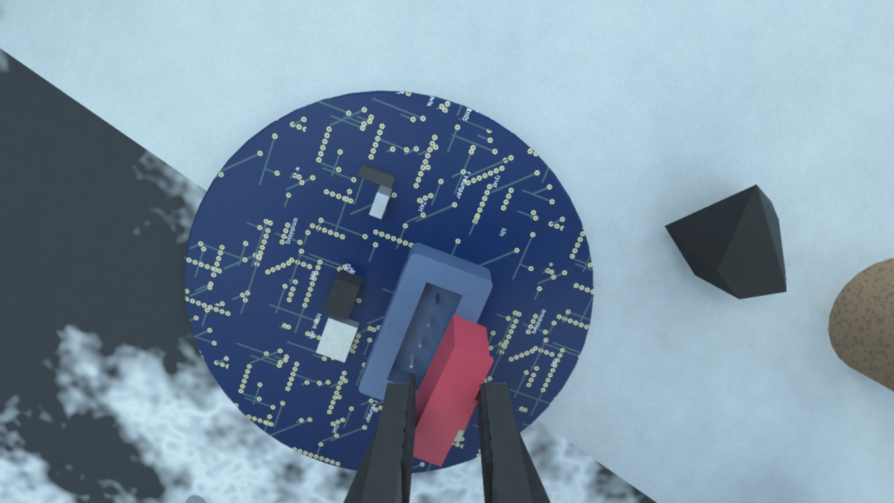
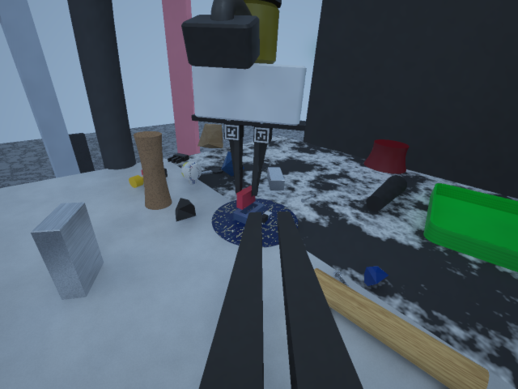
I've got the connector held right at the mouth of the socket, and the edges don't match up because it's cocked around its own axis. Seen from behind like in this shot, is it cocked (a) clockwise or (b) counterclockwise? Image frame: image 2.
a
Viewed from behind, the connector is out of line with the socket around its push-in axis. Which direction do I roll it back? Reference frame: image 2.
Counterclockwise
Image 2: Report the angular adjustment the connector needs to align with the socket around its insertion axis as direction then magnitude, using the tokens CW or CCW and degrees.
CCW 2
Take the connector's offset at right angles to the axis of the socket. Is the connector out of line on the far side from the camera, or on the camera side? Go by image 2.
On the far side from the camera, 8.5 mm.
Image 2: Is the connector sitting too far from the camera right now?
Yes
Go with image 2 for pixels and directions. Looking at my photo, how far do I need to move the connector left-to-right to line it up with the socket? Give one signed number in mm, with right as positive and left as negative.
+4.1 mm
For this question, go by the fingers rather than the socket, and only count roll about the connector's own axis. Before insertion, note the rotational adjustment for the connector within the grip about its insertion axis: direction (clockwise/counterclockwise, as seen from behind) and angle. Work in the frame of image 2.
Counterclockwise, 23°
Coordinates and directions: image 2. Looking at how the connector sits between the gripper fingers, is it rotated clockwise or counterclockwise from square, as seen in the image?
Clockwise
